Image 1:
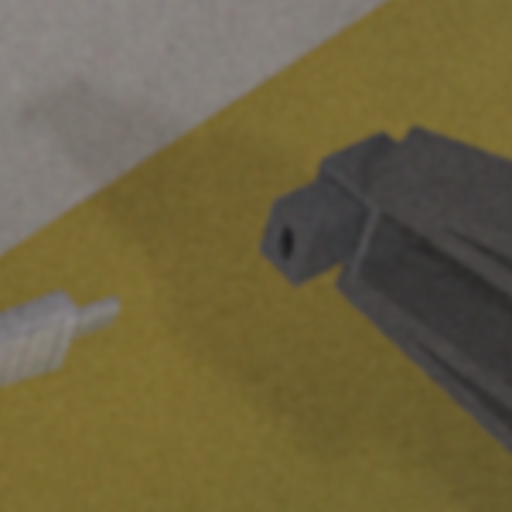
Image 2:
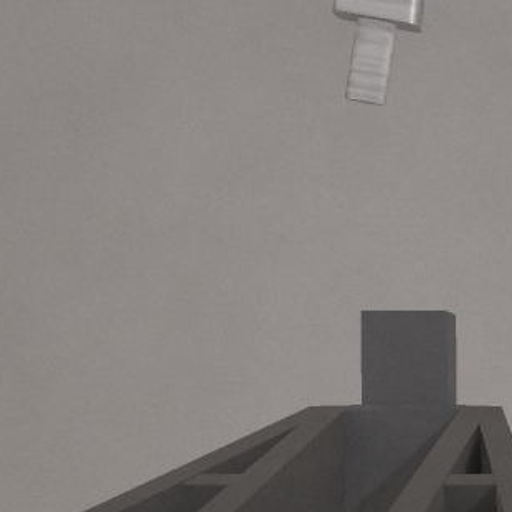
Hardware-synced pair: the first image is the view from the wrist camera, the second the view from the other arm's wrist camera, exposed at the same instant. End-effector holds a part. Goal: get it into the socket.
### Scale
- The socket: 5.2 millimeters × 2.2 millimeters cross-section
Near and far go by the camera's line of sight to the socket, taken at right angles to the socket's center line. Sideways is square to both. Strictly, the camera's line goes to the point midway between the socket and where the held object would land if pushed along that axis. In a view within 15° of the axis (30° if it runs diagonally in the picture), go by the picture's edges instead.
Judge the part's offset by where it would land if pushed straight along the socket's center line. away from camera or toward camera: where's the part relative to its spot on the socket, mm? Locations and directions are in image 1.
away from camera, 7 mm

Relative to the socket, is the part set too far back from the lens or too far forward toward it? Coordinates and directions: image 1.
Too far back from the lens, 7 mm.

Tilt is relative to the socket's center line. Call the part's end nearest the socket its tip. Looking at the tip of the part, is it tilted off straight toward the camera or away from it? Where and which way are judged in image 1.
Away

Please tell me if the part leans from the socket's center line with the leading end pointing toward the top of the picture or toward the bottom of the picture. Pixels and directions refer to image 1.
down
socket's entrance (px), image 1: [284, 243]
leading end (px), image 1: [112, 311]
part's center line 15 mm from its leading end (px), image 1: [18, 343]
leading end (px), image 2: [364, 102]
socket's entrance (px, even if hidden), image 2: [409, 312]
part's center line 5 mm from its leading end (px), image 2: [371, 56]
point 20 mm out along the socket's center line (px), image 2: [407, 124]
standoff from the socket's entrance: 24 mm
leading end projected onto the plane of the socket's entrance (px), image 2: [367, 315]
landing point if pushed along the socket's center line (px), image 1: [246, 245]

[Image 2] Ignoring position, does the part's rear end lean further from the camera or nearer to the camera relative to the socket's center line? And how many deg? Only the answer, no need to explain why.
nearer, 2°
